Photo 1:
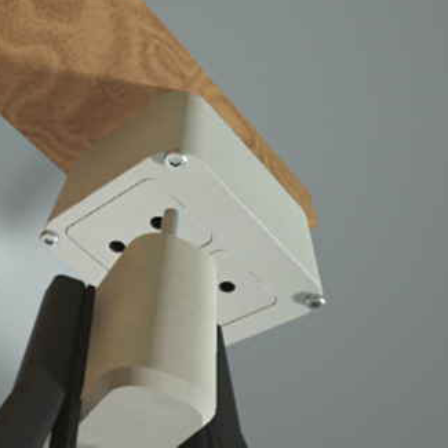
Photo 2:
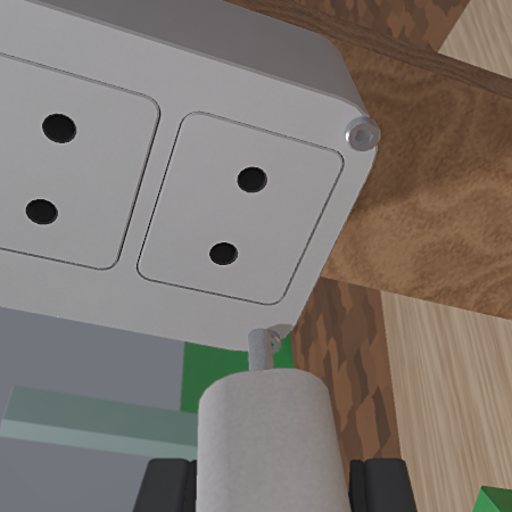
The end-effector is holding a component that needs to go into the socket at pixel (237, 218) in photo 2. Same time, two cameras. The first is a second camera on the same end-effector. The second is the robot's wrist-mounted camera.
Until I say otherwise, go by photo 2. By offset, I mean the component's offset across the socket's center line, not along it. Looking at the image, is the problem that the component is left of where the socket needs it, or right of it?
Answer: It's right of it.
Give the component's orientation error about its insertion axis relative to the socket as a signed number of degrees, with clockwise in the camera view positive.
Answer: -21°
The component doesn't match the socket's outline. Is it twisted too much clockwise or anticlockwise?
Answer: anticlockwise
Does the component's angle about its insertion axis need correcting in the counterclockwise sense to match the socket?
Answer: No.
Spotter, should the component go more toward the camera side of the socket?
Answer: Yes
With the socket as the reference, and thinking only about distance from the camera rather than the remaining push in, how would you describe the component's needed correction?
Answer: Closer to the camera
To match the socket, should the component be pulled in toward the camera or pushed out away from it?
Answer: Pulled in
